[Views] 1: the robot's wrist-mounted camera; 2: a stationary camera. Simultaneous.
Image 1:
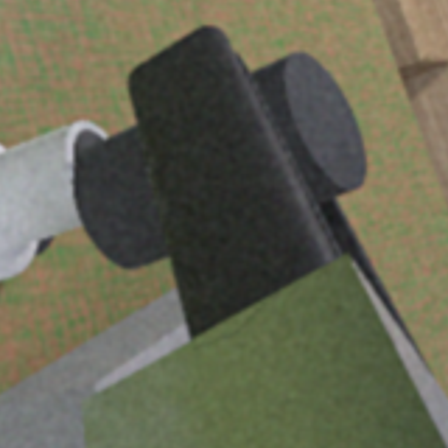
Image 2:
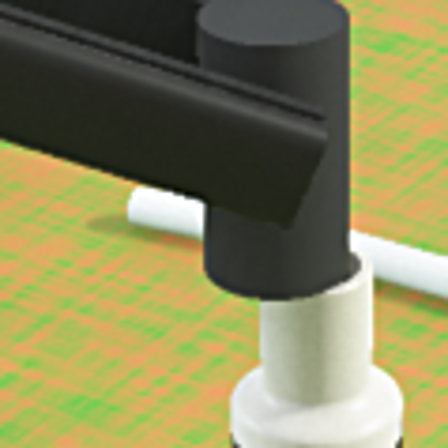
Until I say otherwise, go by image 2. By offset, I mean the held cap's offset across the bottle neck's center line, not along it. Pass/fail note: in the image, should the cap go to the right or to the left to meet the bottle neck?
To the right
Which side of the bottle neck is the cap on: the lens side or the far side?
the lens side
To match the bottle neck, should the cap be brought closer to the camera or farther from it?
Farther
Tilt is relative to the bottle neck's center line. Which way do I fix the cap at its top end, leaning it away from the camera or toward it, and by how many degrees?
Toward the camera, 4°
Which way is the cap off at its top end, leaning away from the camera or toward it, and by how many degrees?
Away from the camera, 4°
